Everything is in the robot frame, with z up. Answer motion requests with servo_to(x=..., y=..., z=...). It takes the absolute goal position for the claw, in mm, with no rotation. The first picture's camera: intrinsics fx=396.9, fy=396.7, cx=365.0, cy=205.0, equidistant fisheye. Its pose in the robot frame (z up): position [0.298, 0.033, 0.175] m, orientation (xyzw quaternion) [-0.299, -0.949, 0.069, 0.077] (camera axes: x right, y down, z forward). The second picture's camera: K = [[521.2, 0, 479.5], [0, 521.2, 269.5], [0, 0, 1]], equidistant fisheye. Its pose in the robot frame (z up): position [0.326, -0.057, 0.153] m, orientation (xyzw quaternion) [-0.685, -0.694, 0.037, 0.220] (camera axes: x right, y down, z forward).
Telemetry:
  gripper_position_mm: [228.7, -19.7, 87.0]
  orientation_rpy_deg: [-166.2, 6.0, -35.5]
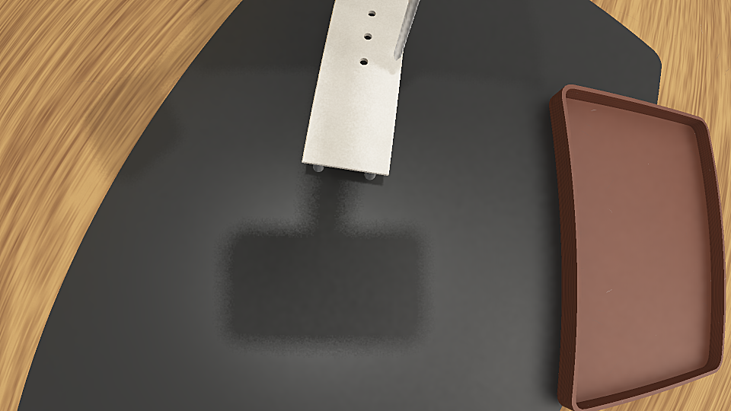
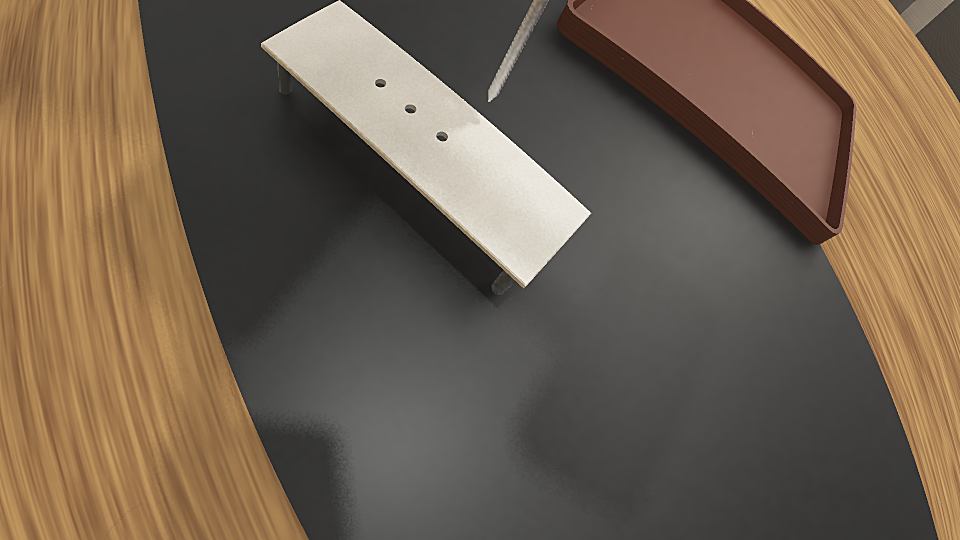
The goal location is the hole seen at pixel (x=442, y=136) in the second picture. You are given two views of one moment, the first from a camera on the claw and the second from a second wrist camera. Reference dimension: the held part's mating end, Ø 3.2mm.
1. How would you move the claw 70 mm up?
servo_to(x=228.7, y=-19.7, z=157.0)
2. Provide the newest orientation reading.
[-166.2, 6.0, -35.5]
